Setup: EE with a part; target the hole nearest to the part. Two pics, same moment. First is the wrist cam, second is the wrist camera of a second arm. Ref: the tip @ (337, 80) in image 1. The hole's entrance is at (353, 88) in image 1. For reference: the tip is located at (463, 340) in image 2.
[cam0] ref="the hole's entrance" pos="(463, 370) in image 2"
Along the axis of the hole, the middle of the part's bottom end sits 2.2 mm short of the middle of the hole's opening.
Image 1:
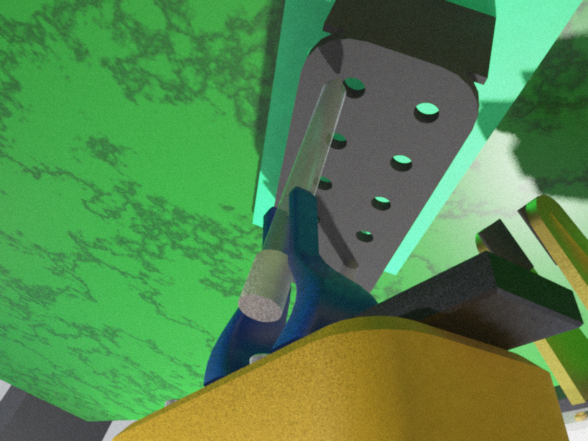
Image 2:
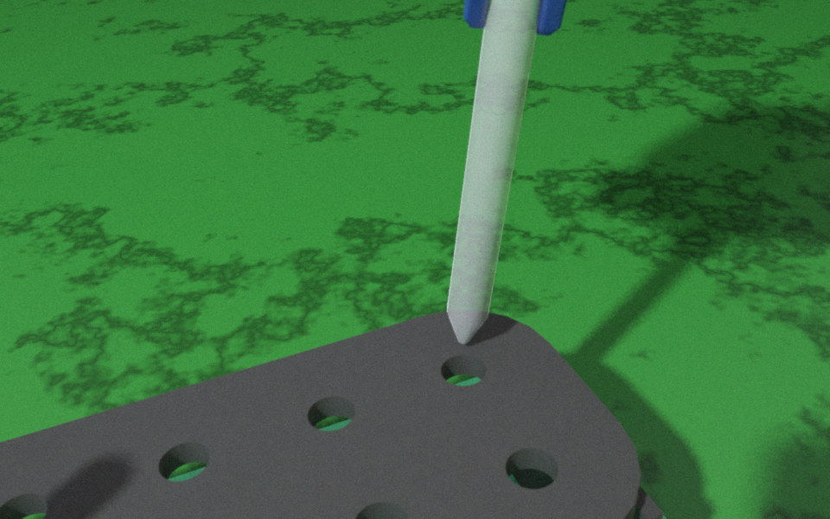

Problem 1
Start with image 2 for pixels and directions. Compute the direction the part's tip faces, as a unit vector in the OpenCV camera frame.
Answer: [-0.08, 0.83, 0.56]
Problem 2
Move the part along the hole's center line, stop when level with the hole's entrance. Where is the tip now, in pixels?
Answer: (463, 348)
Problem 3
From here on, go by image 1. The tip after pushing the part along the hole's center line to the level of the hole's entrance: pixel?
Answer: (339, 77)
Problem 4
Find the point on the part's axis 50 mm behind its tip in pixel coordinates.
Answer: (306, 171)
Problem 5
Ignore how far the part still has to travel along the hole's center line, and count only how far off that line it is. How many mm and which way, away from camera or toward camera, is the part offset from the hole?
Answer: 2.2 mm toward the camera.
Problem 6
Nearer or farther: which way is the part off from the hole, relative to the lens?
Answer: Nearer
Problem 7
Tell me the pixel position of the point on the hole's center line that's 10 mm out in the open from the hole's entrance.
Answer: (346, 106)
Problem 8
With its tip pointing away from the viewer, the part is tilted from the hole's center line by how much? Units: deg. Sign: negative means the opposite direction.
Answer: 7.6
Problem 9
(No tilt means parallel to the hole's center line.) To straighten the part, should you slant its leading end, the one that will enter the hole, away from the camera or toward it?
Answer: toward
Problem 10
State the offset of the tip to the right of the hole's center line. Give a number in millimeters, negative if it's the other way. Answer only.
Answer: -5.9
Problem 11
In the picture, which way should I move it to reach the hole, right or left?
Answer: right
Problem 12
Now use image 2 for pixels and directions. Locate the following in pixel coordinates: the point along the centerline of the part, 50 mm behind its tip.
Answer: (498, 109)
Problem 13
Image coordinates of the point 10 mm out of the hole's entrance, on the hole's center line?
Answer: (462, 330)
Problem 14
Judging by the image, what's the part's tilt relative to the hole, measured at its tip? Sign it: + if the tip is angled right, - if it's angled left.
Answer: -8.0°
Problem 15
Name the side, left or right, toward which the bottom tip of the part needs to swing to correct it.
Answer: right
